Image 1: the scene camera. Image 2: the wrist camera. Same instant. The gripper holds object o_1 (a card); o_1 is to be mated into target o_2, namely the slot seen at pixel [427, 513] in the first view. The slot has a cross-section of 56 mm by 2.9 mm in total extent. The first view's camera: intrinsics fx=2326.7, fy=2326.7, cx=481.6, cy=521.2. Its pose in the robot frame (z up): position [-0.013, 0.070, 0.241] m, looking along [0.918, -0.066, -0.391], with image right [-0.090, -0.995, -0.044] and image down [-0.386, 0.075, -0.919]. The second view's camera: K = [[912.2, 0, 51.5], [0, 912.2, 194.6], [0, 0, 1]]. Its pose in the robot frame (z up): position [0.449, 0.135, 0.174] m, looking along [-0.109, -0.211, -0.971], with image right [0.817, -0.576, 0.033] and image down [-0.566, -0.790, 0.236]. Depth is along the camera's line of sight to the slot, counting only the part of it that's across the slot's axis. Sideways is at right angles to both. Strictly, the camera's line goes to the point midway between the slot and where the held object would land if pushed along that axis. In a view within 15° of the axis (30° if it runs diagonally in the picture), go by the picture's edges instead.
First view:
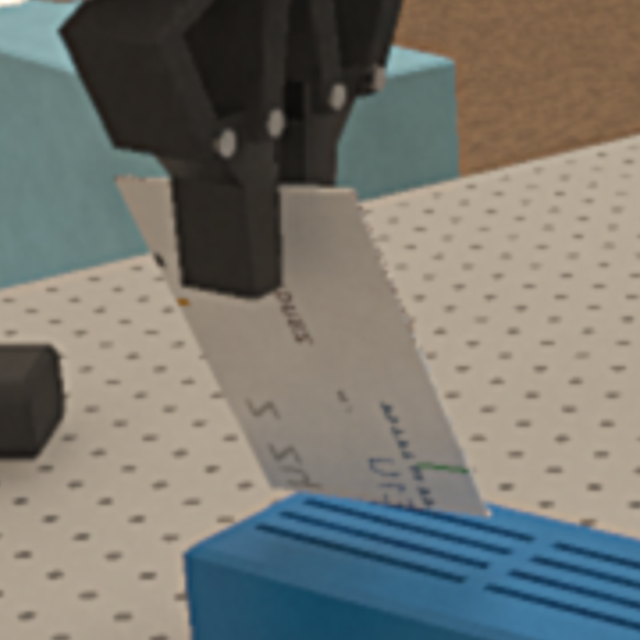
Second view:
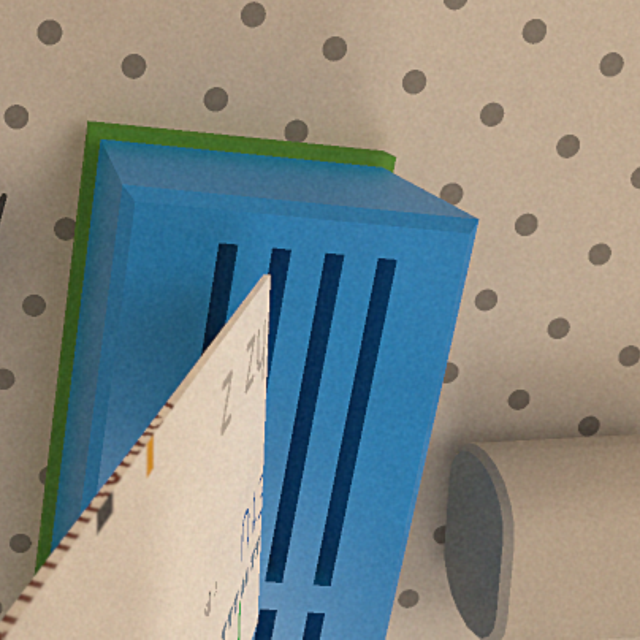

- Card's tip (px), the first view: (378, 501)
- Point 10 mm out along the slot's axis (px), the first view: (425, 470)
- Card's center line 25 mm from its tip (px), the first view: (338, 417)
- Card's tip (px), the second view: (260, 453)
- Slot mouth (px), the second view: (353, 429)
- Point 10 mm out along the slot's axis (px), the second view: (377, 463)
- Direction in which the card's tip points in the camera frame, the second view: [0.41, -0.18, 0.90]
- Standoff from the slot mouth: 9 mm
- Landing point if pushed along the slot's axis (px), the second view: (245, 423)
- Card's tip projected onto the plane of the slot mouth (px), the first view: (380, 541)
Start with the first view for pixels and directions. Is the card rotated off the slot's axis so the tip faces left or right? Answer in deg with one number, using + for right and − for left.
15
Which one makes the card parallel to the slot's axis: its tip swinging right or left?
Left
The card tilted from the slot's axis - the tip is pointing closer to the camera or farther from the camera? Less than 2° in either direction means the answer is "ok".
Farther
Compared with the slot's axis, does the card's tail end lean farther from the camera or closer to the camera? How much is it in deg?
21° closer
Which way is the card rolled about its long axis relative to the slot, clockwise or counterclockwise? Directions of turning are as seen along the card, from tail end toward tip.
Counterclockwise
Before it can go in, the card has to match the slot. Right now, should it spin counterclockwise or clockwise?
clockwise
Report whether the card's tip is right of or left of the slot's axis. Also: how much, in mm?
10 mm left
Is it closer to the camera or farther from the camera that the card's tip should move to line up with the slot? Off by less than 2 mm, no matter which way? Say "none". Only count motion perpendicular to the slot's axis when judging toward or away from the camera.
Farther
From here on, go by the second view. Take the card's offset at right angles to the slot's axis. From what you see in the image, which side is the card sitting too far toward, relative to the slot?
The left
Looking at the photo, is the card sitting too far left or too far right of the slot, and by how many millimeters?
Too far left, 14 mm
